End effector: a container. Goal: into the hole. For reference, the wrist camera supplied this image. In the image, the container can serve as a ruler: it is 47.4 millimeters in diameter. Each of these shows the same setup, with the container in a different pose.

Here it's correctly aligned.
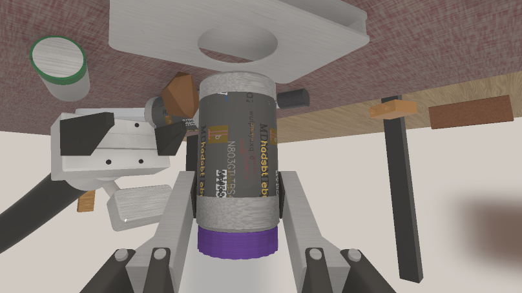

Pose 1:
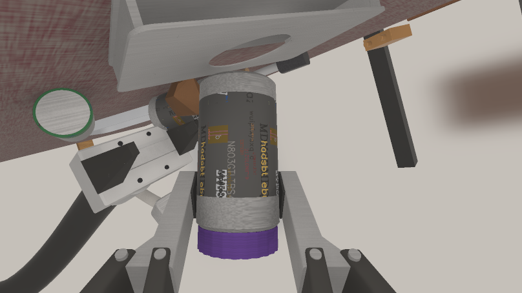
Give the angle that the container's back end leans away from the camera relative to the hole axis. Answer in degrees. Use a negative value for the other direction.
-15
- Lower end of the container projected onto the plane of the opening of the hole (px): [230, 61]

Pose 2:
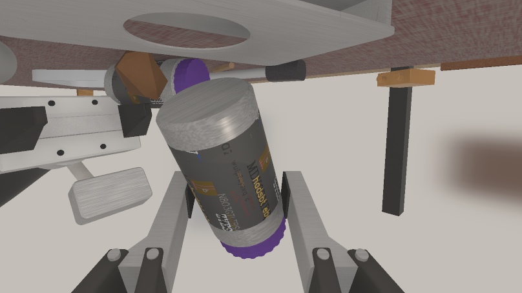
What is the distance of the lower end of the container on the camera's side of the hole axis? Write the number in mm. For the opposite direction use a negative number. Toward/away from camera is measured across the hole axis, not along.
-7.5
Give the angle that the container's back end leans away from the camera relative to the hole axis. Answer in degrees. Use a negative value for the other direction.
25
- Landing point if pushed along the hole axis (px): [202, 43]

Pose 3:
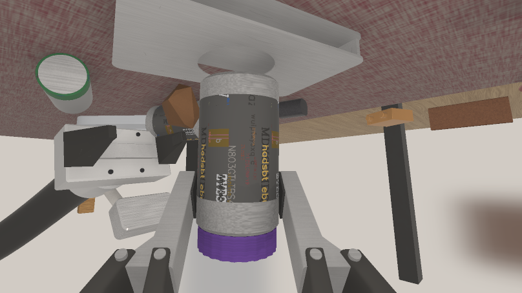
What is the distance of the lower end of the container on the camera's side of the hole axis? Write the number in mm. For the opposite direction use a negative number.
13.2
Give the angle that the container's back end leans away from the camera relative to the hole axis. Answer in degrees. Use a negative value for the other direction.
5
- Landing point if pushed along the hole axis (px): [239, 58]

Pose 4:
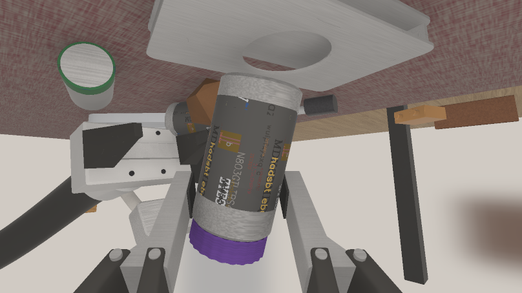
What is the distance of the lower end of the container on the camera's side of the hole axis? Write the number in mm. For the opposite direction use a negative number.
3.4
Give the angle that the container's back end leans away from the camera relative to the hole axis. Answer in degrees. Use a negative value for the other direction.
10
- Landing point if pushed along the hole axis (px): [261, 55]

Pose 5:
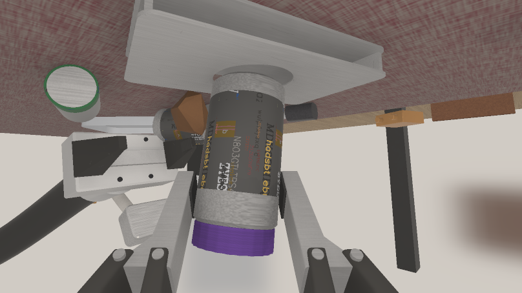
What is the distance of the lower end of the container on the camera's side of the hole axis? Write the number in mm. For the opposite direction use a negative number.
-2.2
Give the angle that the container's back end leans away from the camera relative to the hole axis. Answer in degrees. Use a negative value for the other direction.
-8
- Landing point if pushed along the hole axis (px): [248, 82]

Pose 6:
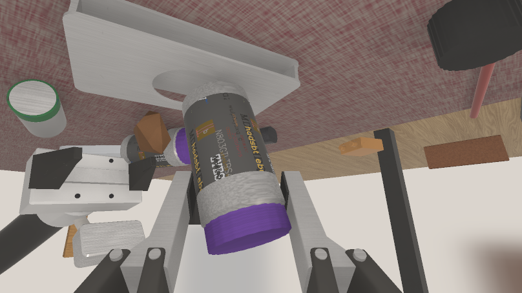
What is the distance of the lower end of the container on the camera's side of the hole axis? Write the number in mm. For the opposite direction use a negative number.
4.3
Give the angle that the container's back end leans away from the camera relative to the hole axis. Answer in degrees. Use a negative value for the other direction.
-16
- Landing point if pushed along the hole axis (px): [215, 89]
